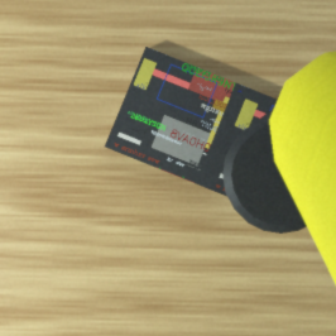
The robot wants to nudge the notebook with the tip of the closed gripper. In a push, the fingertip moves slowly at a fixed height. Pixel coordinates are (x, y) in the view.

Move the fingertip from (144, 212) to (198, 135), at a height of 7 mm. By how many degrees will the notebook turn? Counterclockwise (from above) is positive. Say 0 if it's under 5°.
0
